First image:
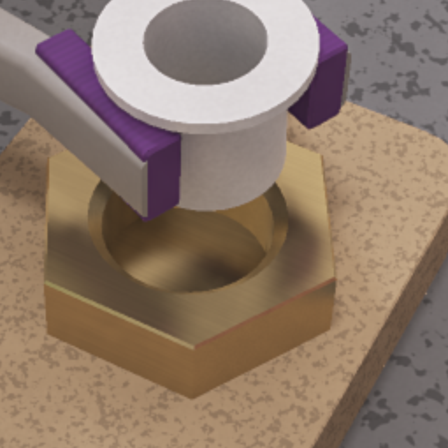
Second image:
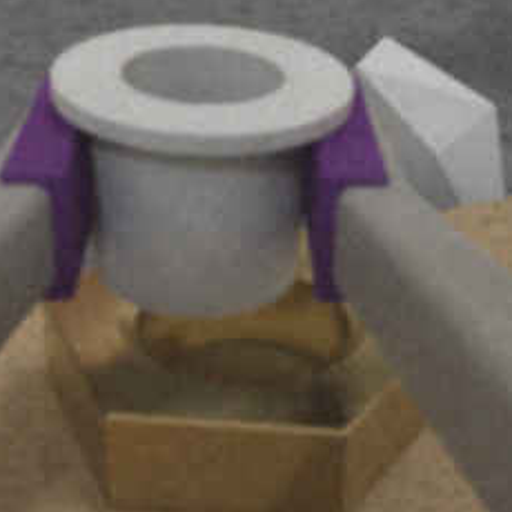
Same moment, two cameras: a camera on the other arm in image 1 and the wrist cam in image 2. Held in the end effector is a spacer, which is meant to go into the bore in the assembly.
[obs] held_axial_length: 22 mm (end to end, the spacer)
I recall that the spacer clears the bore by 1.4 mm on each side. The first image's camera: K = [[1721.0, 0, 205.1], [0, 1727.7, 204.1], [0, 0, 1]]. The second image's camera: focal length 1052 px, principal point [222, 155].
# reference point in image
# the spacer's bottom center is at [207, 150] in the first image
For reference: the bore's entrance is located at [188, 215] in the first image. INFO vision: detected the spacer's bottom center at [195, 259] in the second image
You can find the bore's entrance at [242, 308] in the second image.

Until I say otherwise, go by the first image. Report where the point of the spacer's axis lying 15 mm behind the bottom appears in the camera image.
[206, 78]
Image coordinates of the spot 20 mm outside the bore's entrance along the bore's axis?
[191, 120]
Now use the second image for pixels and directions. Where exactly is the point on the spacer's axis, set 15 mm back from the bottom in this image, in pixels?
[200, 137]
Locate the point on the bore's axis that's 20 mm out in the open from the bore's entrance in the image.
[244, 154]
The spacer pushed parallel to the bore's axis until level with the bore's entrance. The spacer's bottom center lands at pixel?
[195, 321]
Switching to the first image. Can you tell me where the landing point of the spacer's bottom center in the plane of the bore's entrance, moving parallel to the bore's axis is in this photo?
[206, 188]
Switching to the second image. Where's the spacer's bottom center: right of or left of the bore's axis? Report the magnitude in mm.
5.5 mm left
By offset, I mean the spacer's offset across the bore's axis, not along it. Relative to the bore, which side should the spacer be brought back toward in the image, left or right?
Right
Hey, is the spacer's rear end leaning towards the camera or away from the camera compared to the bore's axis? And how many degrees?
0.8° towards
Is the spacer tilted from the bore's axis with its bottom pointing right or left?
Left
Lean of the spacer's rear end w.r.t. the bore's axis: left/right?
Right
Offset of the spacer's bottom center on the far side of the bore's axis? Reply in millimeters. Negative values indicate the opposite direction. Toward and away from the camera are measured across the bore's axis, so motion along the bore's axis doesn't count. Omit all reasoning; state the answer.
-2.6
